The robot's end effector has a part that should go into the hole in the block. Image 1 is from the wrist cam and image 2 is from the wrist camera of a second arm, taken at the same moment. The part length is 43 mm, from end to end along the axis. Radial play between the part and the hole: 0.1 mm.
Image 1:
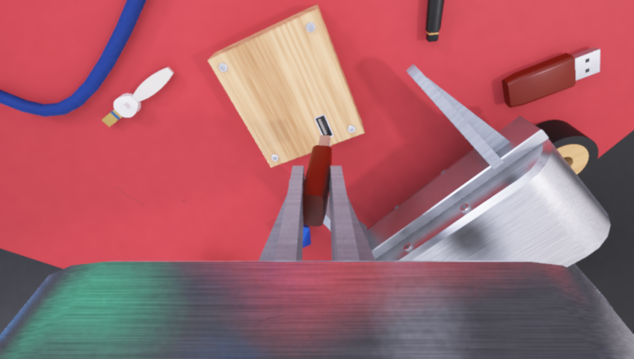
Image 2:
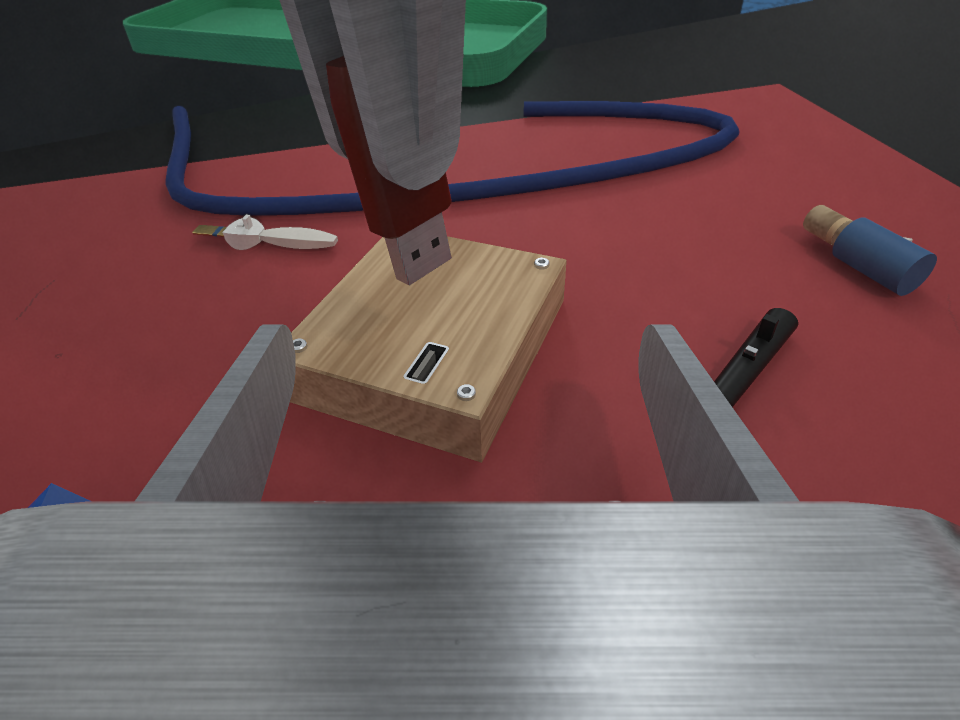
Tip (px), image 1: (325, 146)
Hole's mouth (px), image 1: (324, 127)
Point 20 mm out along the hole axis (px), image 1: (324, 145)
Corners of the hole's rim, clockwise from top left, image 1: (315, 118), (323, 115), (332, 135), (324, 138)
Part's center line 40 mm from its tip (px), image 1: (313, 206)
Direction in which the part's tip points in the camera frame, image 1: [0.12, -0.61, 0.78]
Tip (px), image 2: (424, 269)
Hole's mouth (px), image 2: (426, 362)
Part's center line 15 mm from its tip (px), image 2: (408, 203)
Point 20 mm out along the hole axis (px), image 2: (418, 293)
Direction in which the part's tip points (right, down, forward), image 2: [0.17, 0.76, 0.63]
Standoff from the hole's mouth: 25 mm
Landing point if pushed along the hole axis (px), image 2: (434, 357)
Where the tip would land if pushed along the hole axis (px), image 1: (324, 122)
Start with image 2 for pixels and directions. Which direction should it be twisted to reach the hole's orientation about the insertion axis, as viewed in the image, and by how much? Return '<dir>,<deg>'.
counterclockwise,23
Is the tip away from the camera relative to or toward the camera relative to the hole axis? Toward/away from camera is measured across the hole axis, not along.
Away
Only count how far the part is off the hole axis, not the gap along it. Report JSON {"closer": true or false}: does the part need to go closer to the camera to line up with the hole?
{"closer": true}
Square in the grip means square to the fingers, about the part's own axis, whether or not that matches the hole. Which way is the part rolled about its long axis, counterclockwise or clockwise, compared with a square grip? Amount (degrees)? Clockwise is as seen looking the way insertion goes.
0°
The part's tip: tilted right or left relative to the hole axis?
Right
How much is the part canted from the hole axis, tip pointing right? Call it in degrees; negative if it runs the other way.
7
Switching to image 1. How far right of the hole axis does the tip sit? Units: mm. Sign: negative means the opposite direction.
0
